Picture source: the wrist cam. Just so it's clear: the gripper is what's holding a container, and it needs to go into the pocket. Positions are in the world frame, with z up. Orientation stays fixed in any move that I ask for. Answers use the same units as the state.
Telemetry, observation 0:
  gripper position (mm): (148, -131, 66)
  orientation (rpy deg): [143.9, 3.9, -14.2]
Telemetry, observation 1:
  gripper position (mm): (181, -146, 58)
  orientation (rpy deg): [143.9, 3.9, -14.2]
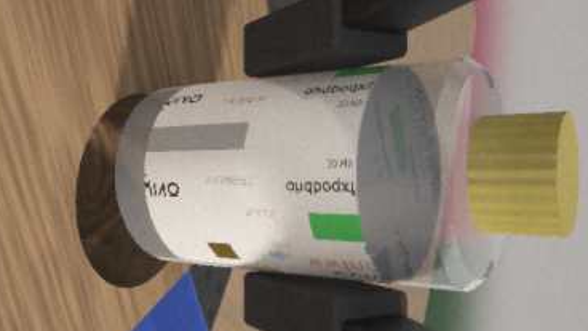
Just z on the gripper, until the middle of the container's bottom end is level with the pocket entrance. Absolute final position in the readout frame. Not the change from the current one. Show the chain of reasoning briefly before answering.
Now at (181, -146, 58)
Move by (0, 0, -4)
x: 181 + 0 = 181
y: -146 + 0 = -146
z: 58 - 4 = 54
Final answer: (181, -146, 54)
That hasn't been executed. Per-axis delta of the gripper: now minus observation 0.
(33, -15, -8)
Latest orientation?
[143.9, 3.9, -14.2]
